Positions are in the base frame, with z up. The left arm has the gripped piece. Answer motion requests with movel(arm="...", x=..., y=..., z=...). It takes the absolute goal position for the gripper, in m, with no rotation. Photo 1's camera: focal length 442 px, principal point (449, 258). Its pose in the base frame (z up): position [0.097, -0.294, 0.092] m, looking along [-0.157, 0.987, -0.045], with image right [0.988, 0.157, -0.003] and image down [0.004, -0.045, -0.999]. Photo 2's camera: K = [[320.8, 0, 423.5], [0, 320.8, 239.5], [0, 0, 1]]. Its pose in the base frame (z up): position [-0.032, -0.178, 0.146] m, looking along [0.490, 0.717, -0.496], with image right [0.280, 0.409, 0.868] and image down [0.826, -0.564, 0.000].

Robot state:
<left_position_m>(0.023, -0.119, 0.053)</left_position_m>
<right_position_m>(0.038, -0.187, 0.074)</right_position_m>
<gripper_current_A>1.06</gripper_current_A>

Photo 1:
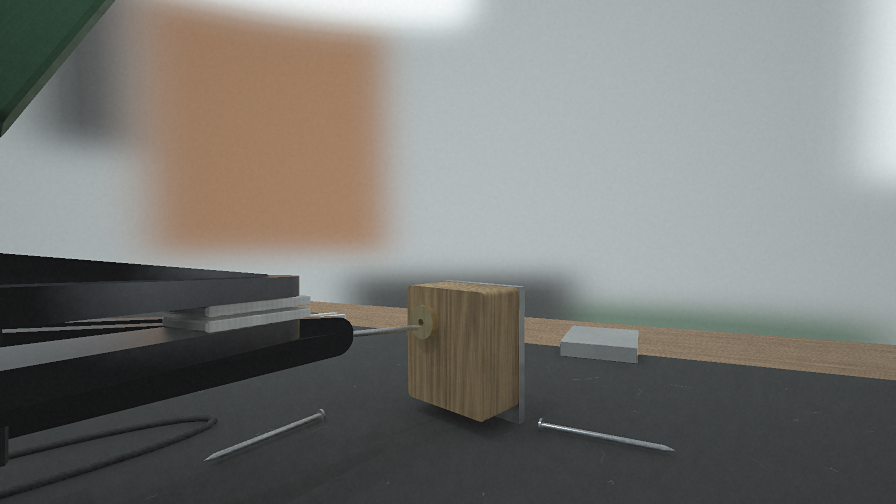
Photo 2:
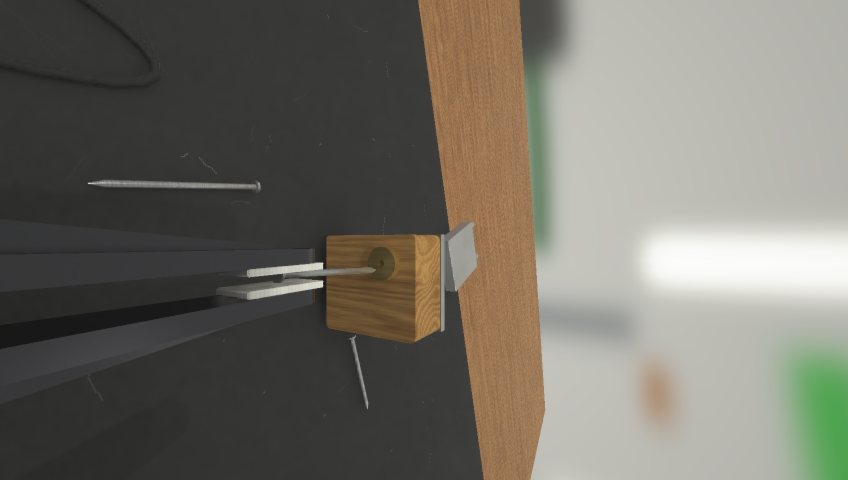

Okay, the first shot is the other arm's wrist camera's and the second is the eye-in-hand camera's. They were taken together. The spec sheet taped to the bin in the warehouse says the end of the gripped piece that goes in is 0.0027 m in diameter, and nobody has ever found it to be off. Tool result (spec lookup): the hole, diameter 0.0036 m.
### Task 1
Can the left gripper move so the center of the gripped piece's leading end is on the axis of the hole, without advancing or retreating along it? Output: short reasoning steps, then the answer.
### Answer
Now at (0.023, -0.119, 0.053)
Move by (-0.003, 0.002, 0.002)
x: 0.023 - 0.003 = 0.020
y: -0.119 + 0.002 = -0.117
z: 0.053 + 0.002 = 0.055
=> movel(arm="left", x=0.020, y=-0.117, z=0.055)
